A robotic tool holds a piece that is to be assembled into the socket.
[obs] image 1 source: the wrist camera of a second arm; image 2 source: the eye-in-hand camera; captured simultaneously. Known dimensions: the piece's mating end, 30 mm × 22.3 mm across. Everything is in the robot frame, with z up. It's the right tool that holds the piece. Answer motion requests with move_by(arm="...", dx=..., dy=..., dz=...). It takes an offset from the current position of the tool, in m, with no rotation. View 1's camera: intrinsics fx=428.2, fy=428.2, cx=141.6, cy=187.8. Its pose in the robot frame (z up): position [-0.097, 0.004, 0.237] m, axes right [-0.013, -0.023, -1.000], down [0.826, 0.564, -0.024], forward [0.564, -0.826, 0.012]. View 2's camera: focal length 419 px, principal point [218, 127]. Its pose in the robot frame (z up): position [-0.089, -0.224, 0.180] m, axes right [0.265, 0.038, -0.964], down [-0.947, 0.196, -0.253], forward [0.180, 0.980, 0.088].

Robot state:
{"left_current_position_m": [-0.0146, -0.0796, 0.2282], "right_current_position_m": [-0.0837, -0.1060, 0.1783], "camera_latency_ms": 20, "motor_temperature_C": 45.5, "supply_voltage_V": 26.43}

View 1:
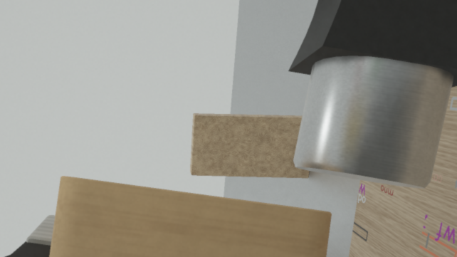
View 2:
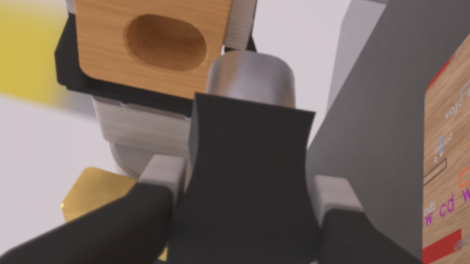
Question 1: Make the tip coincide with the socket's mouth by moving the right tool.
move_by(arm="right", dx=0.0046, dy=0.0036, dz=0.0335)
